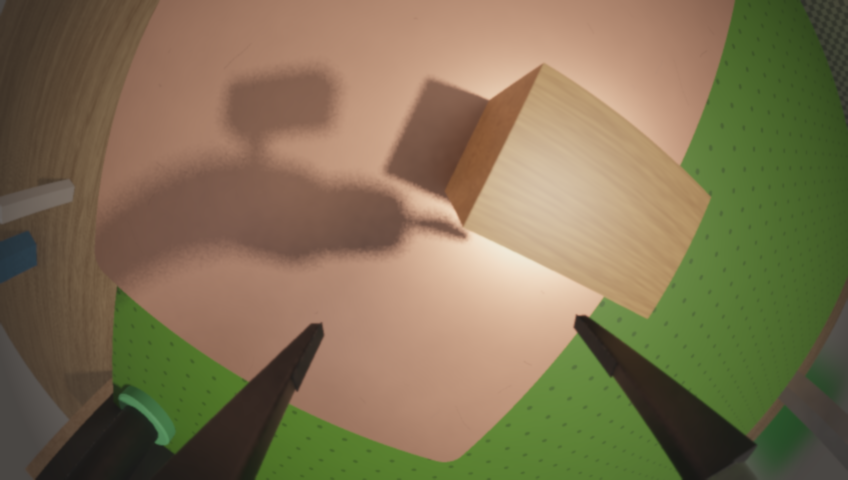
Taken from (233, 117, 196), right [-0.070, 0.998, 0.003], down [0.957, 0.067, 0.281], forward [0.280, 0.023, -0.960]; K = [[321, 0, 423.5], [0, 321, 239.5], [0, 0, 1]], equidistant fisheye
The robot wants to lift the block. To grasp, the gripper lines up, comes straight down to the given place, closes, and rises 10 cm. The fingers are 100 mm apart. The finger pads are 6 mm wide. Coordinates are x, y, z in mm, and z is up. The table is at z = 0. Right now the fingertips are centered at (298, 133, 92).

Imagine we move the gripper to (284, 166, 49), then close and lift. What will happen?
A finger hits the block on the way in.

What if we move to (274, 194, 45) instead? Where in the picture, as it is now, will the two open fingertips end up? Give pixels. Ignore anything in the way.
(471, 245) and (637, 241)

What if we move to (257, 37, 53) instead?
(184, 200) and (353, 187)

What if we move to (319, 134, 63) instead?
(345, 333) and (543, 327)

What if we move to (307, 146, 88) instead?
(358, 344) and (590, 332)

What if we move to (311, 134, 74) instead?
(338, 333) and (553, 326)

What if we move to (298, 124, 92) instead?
(303, 326) and (556, 321)

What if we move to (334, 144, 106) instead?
(349, 419) and (583, 405)

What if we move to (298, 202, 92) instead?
(501, 339) and (686, 315)
